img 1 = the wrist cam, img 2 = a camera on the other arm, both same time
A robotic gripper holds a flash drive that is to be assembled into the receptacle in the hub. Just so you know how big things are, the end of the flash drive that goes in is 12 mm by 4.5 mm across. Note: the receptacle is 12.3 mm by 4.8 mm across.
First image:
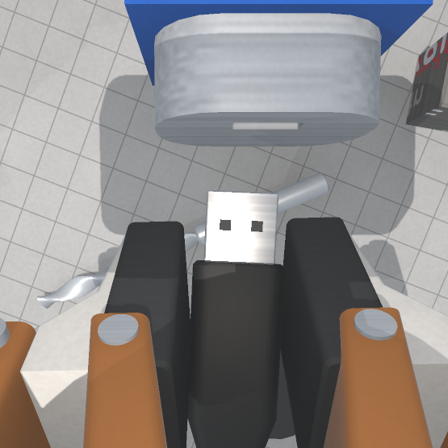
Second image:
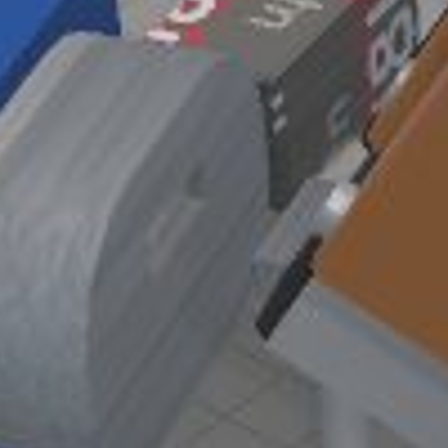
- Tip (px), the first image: (242, 192)
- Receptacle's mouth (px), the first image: (266, 126)
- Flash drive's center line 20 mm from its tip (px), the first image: (236, 308)
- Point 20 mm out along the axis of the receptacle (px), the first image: (265, 238)
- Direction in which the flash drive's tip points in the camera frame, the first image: [0.05, -1.00, -0.05]
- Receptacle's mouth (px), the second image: (177, 219)
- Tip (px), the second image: (282, 236)
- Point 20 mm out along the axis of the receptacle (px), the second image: (391, 257)
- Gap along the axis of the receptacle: 12.1 mm
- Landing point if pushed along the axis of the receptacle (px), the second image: (152, 213)
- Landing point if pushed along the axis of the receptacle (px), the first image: (242, 120)

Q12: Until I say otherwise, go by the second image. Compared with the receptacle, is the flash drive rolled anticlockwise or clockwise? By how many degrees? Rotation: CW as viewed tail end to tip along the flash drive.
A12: 2° anticlockwise

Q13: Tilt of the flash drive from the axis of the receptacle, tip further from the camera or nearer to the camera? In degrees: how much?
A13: 3° further

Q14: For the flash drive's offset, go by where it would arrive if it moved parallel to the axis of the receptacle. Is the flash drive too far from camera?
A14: No

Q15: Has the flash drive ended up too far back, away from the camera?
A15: No

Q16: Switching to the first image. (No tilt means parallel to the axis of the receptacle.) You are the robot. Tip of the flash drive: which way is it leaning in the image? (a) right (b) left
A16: a

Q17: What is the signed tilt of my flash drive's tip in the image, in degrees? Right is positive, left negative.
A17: 3°
